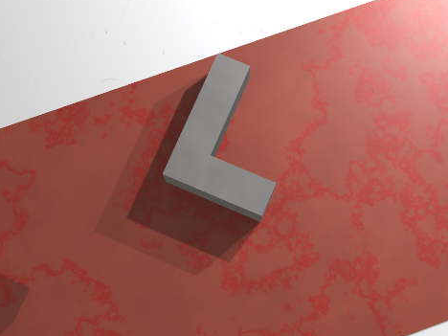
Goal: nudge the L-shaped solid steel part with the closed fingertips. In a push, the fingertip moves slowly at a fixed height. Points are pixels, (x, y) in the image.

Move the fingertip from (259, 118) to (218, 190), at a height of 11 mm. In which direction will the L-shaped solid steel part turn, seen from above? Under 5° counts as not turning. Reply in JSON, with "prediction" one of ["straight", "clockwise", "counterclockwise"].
{"prediction": "clockwise"}
